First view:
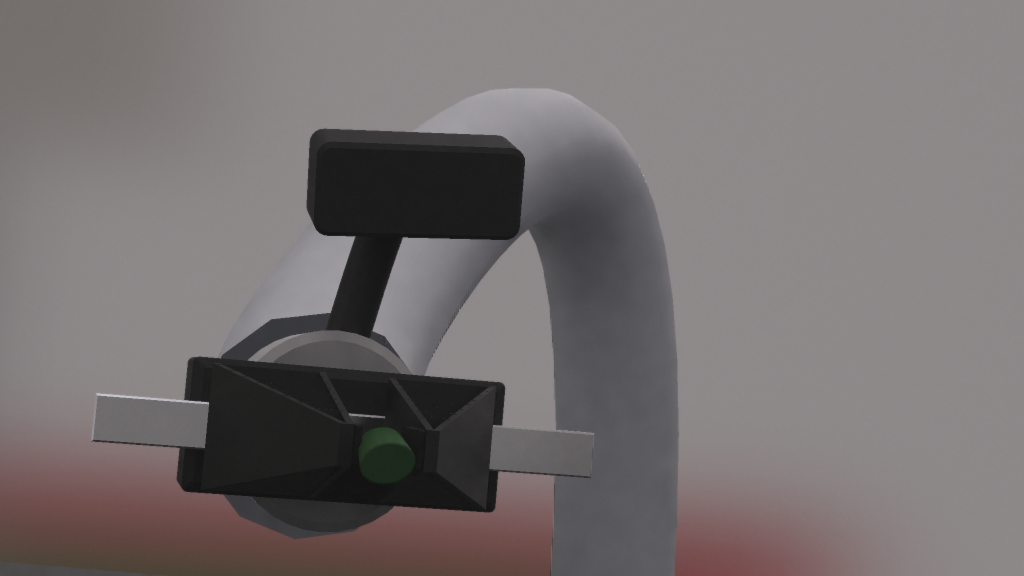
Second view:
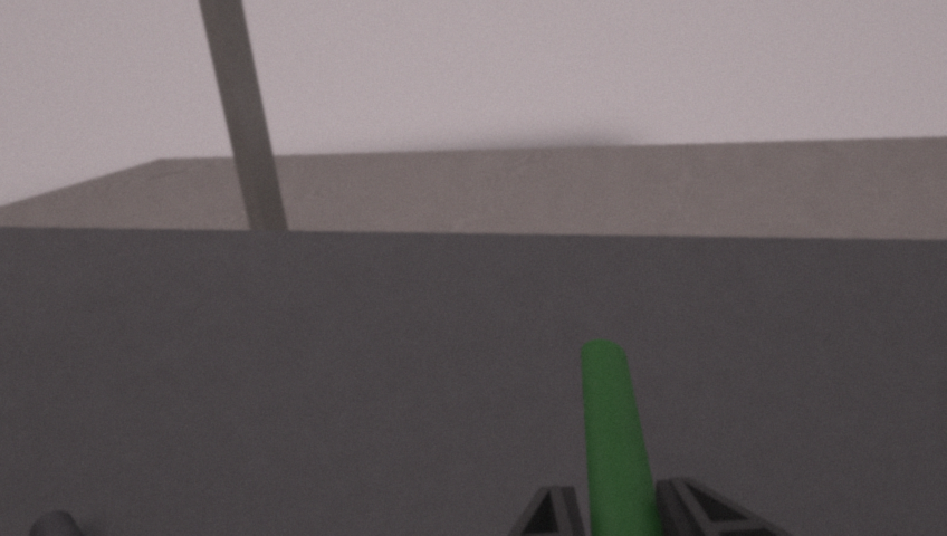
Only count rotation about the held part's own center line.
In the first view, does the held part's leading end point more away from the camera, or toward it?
Toward

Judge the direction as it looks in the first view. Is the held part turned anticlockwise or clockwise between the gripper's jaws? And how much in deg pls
Anticlockwise, 17°
